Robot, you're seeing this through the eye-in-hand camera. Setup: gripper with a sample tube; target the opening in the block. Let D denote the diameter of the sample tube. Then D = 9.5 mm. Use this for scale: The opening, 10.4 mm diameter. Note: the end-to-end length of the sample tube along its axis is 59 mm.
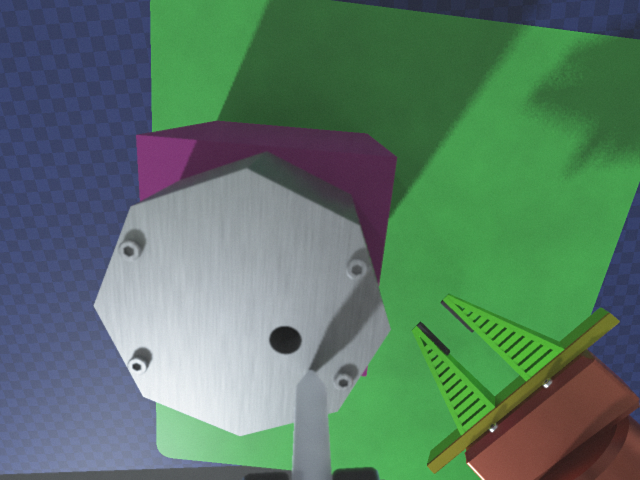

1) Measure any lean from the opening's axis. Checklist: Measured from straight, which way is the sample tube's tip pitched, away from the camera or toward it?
The tip is pitched 2° toward the camera.
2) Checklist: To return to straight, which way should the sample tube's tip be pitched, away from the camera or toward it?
The tip should be pitched 2° away from the camera.
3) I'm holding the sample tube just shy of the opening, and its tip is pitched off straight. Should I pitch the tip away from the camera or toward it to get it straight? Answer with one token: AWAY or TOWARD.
AWAY
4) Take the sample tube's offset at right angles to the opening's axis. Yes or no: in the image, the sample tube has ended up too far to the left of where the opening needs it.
No
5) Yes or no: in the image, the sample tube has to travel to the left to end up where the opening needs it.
Yes
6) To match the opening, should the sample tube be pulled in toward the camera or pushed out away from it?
Pulled in
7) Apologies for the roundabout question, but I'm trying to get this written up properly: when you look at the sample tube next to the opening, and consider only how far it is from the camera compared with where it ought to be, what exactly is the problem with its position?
It's too far from the camera
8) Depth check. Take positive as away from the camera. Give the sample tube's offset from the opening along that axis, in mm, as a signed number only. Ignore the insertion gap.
+11.0
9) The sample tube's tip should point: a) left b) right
b
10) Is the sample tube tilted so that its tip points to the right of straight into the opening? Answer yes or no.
no
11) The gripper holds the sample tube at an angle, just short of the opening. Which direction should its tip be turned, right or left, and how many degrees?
Right, 2 degrees
